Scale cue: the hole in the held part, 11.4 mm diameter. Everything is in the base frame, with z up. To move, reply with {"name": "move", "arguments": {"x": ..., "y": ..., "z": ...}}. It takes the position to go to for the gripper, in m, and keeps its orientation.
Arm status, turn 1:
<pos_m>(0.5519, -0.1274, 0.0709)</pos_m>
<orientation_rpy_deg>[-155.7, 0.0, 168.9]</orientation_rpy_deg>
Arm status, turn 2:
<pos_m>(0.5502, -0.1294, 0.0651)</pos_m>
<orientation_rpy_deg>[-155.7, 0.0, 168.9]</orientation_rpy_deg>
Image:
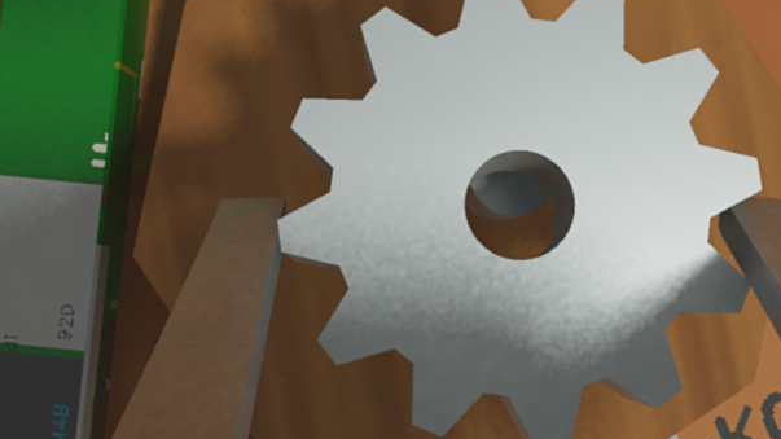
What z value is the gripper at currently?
0.0651
